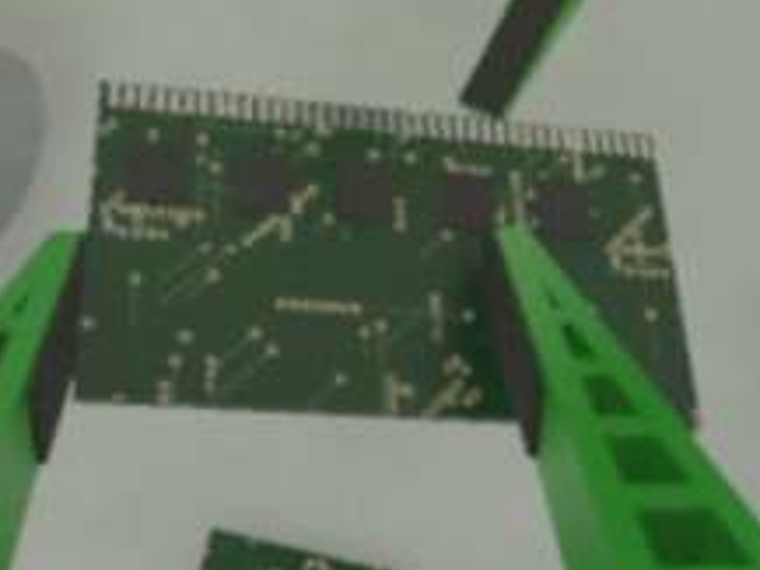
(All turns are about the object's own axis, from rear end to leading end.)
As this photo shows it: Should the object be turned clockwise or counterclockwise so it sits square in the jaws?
counterclockwise
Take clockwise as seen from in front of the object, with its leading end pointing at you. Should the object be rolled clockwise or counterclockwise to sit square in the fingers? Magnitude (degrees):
clockwise, 10°
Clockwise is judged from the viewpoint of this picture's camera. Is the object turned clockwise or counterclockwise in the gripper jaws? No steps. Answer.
clockwise
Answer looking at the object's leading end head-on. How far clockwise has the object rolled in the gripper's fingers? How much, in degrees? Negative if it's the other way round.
-10
